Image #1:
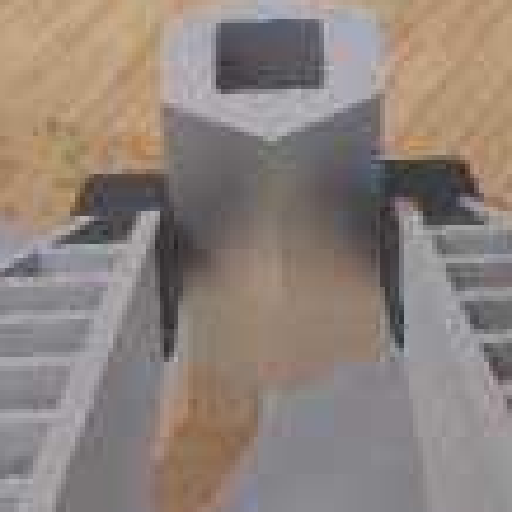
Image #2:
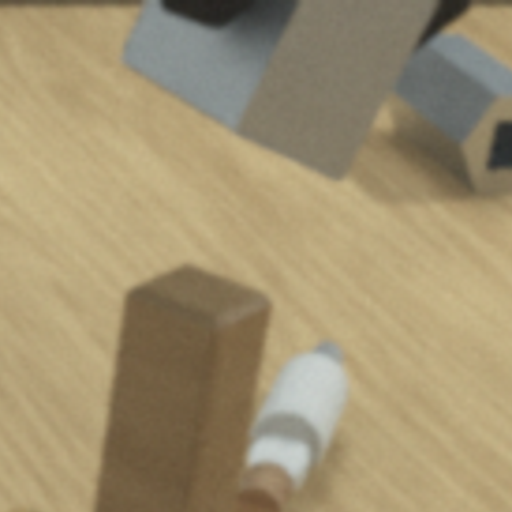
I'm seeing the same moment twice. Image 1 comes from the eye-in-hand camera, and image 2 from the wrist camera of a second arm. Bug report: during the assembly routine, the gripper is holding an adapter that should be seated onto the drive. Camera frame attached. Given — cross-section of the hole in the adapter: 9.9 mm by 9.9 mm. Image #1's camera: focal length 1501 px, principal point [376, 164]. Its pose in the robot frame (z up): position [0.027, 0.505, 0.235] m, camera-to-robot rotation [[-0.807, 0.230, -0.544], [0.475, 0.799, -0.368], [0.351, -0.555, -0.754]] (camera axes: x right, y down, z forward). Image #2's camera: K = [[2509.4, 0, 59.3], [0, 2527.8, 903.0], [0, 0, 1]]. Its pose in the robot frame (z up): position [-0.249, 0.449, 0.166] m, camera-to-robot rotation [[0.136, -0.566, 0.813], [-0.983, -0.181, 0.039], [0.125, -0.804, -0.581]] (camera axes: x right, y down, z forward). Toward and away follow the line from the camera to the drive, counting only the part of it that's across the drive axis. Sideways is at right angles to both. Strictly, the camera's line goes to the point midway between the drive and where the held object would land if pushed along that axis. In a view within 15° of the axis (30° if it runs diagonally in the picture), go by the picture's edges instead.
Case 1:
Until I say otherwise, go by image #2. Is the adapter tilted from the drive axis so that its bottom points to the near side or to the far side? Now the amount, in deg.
Near side, 12°
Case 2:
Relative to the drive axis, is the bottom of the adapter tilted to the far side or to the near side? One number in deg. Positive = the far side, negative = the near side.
-12
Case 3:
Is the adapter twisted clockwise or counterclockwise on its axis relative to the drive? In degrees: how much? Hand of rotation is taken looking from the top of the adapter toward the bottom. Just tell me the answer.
0°
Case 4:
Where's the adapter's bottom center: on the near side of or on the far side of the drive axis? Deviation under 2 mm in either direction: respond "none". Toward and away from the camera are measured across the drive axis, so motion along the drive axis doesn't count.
Near side
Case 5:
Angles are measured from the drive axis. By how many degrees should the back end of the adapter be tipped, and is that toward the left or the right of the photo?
18°, toward the left.
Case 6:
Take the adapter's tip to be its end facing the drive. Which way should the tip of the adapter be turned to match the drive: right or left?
Right
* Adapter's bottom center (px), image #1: [284, 313]
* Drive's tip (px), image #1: [222, 386]
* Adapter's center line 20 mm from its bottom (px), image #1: [276, 180]
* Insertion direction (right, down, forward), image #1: [-0.35, 0.56, 0.75]
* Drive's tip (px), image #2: [200, 289]
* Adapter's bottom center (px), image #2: [229, 115]
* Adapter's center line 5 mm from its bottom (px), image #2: [259, 56]
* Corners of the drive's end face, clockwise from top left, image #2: [135, 285], [187, 262], [265, 293], [214, 317]
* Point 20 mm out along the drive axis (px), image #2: [240, 50]
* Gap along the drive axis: 15.6 mm
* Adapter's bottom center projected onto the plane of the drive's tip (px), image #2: [198, 301]
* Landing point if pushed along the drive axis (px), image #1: [242, 379]
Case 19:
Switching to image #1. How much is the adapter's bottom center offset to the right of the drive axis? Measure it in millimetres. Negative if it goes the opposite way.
1.4
